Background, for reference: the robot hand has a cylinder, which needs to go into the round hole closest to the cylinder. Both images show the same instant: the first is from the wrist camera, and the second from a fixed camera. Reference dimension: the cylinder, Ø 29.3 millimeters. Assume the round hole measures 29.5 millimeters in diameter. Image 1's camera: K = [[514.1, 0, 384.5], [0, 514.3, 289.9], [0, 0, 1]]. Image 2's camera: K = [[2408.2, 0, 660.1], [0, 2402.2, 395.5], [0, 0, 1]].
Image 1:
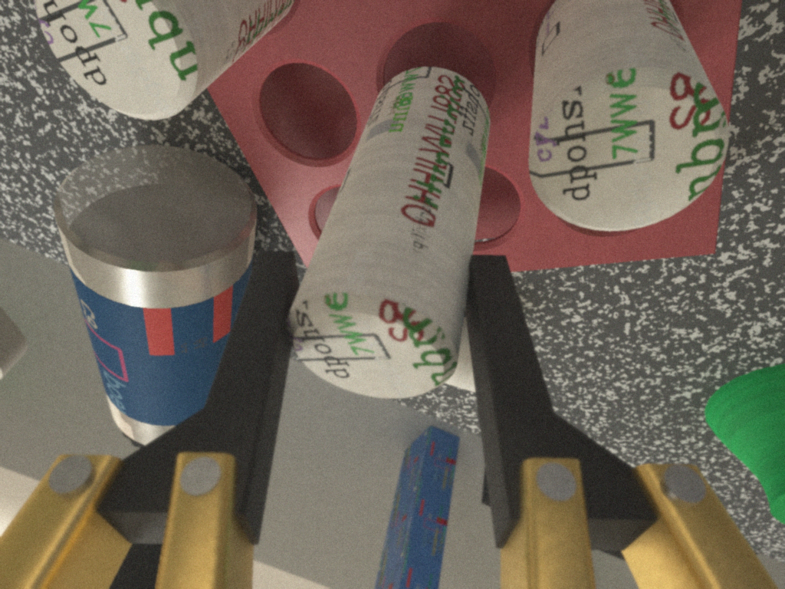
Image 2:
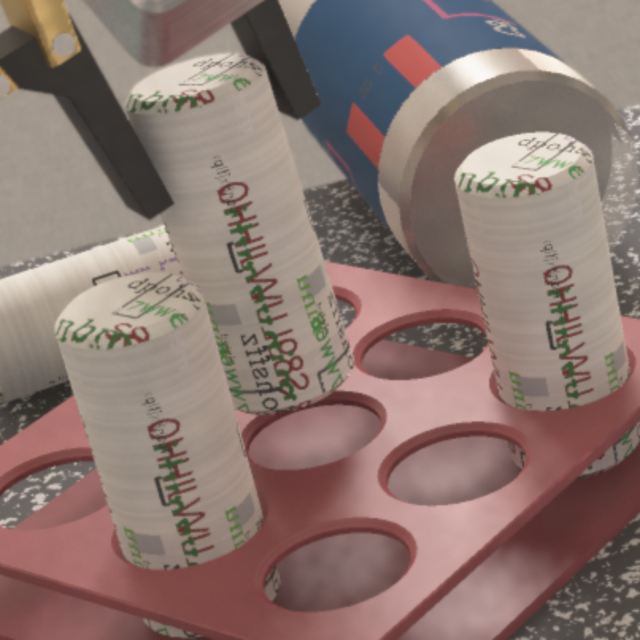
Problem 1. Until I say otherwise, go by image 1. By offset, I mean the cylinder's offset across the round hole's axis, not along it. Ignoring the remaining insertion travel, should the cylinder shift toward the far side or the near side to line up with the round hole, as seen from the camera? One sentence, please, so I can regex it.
It should shift toward the near side.
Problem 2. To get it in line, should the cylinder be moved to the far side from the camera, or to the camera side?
To the camera side, 4.5 mm.
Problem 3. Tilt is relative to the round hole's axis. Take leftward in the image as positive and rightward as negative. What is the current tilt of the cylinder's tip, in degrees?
3°
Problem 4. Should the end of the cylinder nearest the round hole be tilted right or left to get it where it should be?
right
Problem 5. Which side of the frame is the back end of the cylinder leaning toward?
Right
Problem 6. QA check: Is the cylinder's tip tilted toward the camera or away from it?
The tip is tilted 5° toward the camera.
